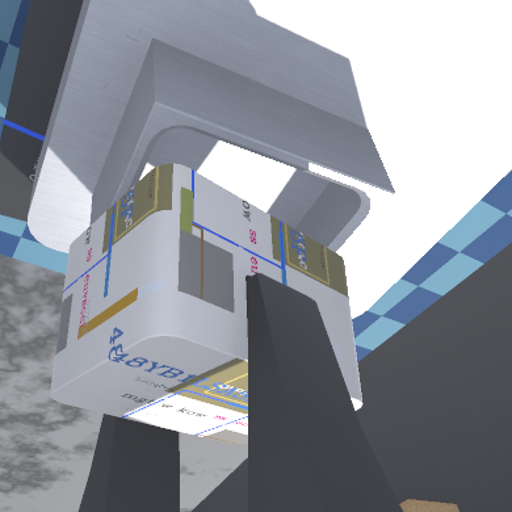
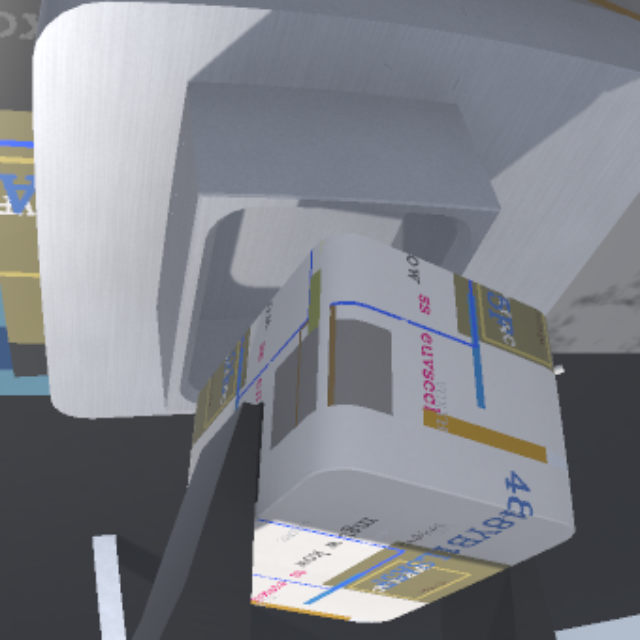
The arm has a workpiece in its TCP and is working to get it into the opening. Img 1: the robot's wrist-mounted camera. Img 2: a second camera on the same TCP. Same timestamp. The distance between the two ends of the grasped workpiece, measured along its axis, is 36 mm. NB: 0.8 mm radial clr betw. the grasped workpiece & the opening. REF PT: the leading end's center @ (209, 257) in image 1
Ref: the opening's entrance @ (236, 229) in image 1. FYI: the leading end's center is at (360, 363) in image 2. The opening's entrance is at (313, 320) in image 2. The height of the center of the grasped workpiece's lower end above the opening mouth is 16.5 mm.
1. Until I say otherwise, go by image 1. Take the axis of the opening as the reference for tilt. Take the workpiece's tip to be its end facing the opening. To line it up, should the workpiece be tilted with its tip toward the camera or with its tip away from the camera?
Tilt it 10° with its tip away from the camera.

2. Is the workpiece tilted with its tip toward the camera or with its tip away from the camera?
It's tilted 10° with its tip toward the camera.

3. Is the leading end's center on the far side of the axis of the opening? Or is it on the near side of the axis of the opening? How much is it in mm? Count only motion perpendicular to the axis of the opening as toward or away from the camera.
near side, 7.9 mm

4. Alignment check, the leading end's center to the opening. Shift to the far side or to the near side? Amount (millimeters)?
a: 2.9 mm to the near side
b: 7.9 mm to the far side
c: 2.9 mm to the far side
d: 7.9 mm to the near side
b

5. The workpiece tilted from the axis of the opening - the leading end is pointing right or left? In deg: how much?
right, 6°

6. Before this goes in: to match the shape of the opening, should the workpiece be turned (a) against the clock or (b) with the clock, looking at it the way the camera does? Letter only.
a

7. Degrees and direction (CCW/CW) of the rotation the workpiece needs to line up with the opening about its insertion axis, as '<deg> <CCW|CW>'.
15 CCW
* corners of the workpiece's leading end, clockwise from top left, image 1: (61, 251), (167, 154), (353, 262), (236, 322)
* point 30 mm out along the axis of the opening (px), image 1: (250, 318)
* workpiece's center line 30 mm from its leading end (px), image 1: (209, 376)
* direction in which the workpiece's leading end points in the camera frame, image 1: [0.00, -0.89, 0.46]
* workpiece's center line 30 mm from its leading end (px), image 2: (359, 529)
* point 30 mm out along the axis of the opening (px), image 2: (343, 463)
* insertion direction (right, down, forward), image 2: [-0.20, -0.89, 0.41]
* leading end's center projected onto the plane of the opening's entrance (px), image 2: (341, 285)
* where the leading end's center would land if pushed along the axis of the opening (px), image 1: (204, 210)

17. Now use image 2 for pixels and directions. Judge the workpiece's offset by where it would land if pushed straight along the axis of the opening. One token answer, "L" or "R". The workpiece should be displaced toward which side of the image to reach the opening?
L

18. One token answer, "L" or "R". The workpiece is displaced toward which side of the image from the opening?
R
